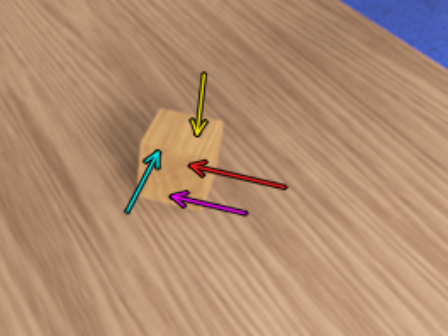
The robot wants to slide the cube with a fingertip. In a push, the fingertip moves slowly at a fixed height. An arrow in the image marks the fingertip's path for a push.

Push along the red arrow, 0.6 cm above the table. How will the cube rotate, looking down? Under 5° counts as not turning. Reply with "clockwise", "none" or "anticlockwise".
anticlockwise
